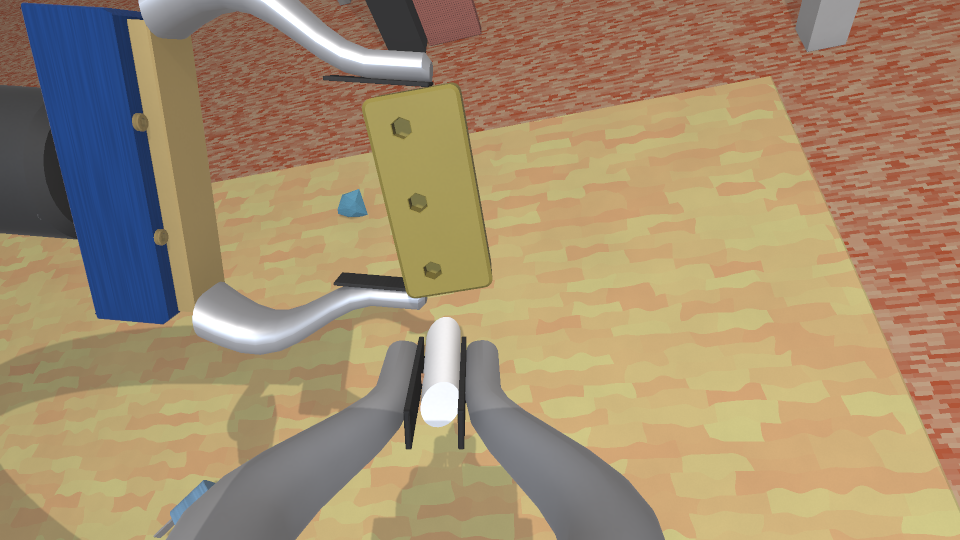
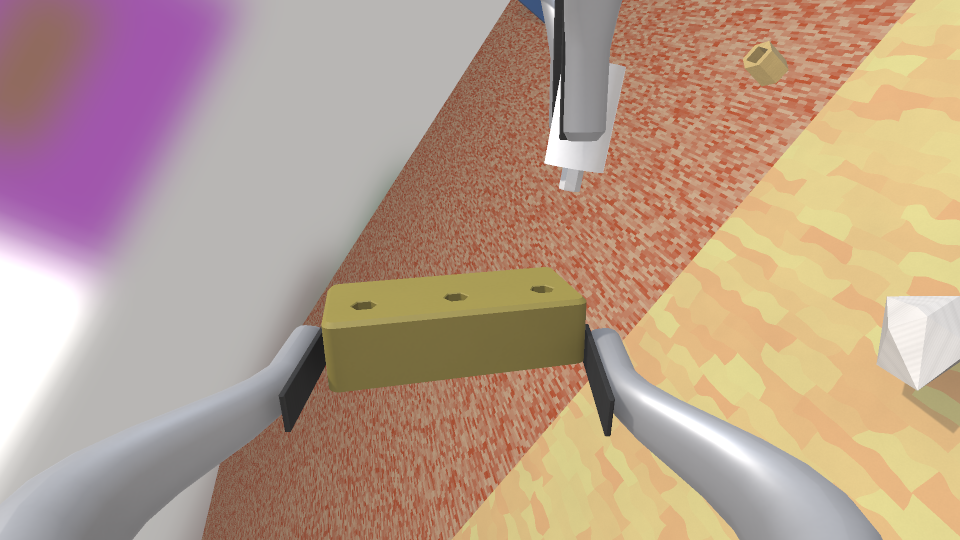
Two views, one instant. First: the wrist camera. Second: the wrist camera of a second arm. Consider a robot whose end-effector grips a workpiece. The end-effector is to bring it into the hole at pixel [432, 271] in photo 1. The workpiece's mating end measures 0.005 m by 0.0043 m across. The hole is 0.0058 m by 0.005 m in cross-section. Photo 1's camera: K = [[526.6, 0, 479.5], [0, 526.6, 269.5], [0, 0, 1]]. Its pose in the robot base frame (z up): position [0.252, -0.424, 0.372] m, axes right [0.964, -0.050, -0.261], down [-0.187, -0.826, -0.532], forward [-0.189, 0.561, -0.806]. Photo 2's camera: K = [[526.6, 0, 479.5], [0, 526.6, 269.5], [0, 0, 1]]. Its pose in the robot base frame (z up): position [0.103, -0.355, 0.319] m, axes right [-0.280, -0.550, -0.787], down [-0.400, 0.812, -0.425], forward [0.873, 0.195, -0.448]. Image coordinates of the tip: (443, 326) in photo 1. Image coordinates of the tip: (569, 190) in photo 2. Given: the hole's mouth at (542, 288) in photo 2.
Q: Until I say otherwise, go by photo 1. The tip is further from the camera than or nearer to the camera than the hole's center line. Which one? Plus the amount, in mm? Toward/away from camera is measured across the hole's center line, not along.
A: Further, 5.7 mm
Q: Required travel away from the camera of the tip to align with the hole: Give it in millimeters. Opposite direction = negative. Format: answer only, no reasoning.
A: -5.7
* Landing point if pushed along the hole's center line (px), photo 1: (448, 291)
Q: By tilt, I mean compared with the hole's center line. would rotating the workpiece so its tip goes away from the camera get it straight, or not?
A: yes
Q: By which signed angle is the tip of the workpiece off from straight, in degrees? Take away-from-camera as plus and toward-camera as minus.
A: -9°
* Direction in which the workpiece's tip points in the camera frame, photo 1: [-0.03, -0.52, 0.86]
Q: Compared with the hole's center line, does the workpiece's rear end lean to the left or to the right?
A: Right
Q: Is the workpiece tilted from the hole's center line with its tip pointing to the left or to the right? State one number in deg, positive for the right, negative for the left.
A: -3
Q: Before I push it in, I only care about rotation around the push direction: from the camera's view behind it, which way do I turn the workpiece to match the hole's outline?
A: Counterclockwise
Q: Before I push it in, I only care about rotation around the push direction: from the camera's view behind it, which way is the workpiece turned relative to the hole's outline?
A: Clockwise
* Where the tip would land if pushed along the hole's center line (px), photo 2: (565, 281)
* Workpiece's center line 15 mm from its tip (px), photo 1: (442, 363)
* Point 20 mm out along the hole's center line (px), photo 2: (543, 207)
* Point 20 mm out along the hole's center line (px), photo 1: (426, 298)
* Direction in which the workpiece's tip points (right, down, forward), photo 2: [-0.15, 0.95, 0.27]
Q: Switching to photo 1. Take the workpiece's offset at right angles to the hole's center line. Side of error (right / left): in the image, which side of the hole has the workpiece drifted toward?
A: Right
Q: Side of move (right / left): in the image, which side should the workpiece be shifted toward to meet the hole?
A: Left
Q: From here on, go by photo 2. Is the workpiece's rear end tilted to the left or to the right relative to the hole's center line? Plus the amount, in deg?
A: Right, 9°
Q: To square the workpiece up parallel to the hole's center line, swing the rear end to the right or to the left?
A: Left
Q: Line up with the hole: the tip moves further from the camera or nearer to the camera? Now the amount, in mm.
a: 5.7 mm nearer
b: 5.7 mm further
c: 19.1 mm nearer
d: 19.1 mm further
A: a
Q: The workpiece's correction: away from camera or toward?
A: Toward the camera.
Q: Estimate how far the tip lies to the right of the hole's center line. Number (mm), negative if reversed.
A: +5.7
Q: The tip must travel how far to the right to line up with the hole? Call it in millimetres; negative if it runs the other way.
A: -5.7
